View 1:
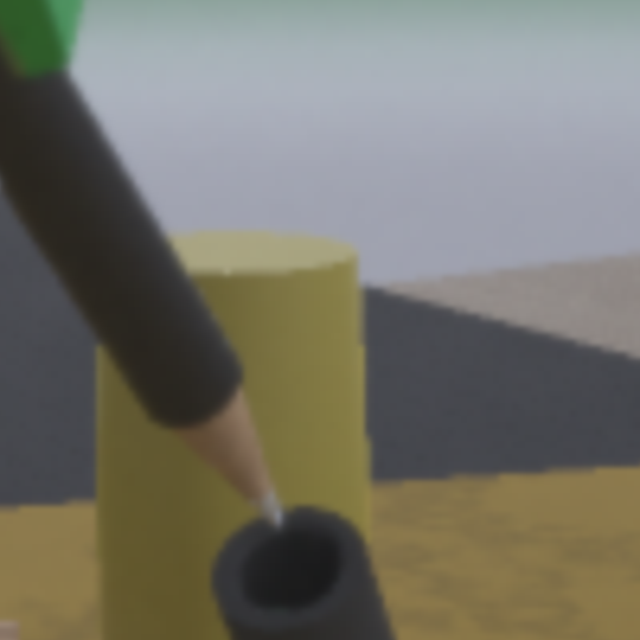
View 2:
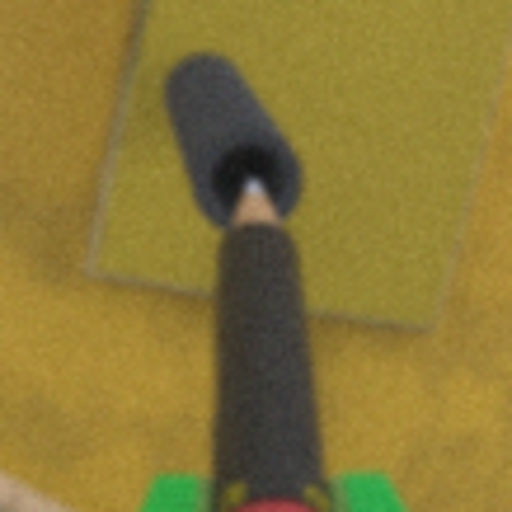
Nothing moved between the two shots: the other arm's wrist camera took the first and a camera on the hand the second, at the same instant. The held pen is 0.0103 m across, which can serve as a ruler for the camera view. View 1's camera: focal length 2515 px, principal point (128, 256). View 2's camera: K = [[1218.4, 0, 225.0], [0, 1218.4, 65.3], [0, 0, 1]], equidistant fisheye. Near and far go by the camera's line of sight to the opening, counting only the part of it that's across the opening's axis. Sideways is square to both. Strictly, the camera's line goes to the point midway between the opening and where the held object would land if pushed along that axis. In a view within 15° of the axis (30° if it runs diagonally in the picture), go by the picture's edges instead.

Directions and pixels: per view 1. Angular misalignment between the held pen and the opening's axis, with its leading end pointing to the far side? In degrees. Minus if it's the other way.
4.5

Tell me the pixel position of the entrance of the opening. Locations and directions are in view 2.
(248, 182)

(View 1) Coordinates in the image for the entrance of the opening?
(288, 566)

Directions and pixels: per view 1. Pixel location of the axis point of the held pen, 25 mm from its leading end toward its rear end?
(184, 372)

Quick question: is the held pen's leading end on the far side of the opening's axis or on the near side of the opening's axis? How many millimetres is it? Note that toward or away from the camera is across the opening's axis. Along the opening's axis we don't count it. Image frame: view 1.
1 mm to the far side

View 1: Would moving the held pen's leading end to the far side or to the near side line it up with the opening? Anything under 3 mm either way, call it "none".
none

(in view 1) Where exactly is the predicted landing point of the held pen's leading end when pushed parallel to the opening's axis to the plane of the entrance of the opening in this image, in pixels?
(290, 558)

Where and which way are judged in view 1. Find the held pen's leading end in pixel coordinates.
(277, 522)

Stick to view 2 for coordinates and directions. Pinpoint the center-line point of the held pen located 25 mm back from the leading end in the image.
(257, 265)

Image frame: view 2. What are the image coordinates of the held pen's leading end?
(253, 185)

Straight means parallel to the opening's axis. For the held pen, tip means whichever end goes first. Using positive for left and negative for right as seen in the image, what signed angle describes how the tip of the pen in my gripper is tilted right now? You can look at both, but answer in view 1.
-8.5°

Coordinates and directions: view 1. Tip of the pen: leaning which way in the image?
Right

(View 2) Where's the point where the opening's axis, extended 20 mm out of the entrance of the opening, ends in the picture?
(268, 223)

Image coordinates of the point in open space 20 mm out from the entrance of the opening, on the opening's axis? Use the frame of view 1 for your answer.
(241, 429)

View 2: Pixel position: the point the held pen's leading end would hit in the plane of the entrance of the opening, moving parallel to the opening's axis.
(248, 175)

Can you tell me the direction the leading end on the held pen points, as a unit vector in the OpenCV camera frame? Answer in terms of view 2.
[0.00, -0.29, 0.96]

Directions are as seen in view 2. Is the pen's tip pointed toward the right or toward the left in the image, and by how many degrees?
Toward the right, 8.8°

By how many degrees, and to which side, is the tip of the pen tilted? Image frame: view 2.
8.8° to the right
